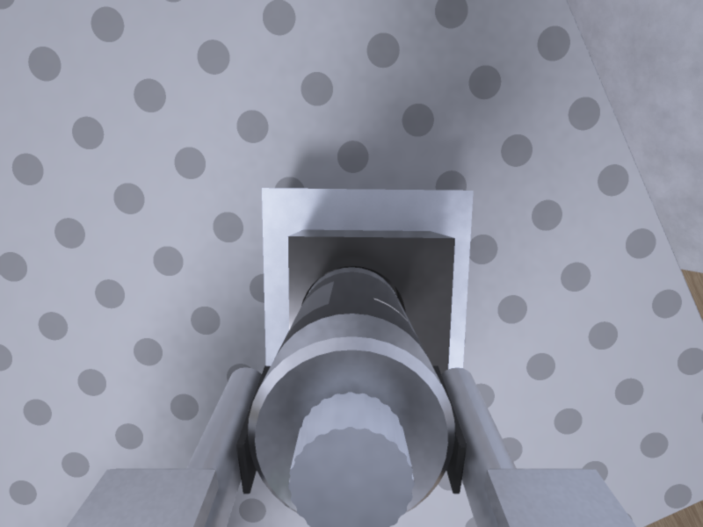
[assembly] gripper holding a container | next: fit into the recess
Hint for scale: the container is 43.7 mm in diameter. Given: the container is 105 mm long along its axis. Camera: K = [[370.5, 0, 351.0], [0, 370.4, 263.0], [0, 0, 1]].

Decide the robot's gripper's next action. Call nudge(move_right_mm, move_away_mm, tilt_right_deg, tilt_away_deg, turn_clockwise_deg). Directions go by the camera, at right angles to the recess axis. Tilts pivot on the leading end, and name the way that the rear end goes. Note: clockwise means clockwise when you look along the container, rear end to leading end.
nudge(0.6, 3.9, 0, 0, 0)
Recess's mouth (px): (352, 318)
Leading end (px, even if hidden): (351, 314)
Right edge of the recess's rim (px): (405, 318)
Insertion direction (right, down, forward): [0.00, -0.15, 0.99]
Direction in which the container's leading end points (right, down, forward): [0.00, -0.15, 0.99]
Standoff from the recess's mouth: 6.1 mm
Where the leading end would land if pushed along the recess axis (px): (351, 310)
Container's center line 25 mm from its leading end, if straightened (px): (351, 332)
